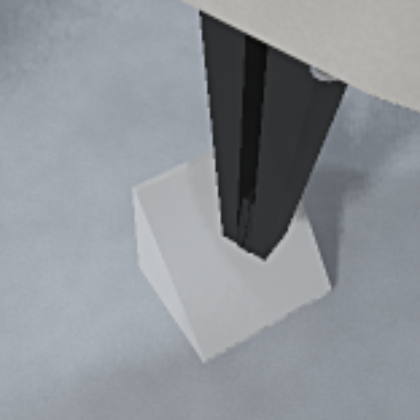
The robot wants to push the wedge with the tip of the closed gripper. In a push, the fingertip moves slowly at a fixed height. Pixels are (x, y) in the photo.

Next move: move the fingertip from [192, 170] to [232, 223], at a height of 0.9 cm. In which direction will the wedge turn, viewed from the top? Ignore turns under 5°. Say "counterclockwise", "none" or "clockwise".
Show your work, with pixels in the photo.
In the photo, it goes mostly down.
The center of mass is at [226, 241]. Projected to the push's height, it's at [225, 251].
The push's line passes right of the center of mass.
Pushing down, right of the center of mass, turns it clockwise.
Answer: clockwise
